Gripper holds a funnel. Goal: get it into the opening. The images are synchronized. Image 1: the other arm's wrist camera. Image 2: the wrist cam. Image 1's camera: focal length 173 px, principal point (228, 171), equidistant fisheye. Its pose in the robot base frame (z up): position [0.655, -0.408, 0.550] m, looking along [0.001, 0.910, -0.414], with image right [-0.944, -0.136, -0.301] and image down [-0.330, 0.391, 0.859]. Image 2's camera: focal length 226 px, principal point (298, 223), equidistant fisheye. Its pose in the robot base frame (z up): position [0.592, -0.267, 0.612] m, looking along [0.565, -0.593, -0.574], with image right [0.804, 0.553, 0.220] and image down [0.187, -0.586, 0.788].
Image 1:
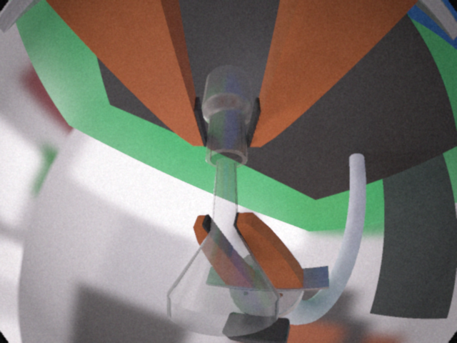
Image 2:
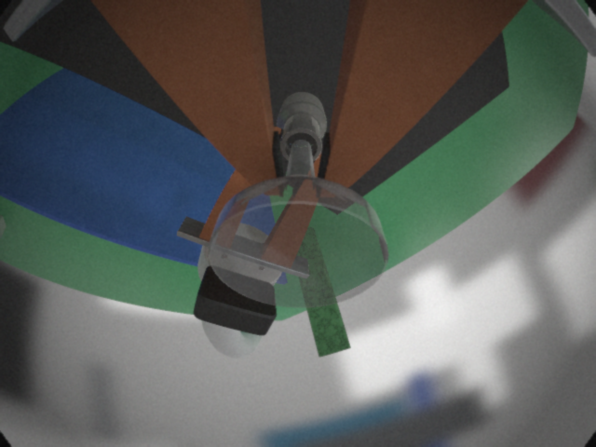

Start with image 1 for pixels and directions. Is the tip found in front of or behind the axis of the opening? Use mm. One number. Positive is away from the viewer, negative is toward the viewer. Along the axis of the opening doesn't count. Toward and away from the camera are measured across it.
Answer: 0.0
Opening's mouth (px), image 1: (226, 160)
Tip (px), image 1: (226, 162)
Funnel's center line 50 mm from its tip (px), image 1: (224, 250)
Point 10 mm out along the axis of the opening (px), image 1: (226, 176)
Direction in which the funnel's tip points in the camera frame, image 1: [0.02, -0.91, 0.41]
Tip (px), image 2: (301, 148)
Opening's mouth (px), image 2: (301, 147)
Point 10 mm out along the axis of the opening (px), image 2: (301, 155)
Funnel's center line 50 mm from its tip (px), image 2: (299, 201)
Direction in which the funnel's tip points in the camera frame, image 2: [0.02, -0.71, 0.71]
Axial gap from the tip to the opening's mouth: 1.2 mm
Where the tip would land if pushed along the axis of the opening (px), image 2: (301, 147)
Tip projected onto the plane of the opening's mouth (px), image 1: (226, 160)
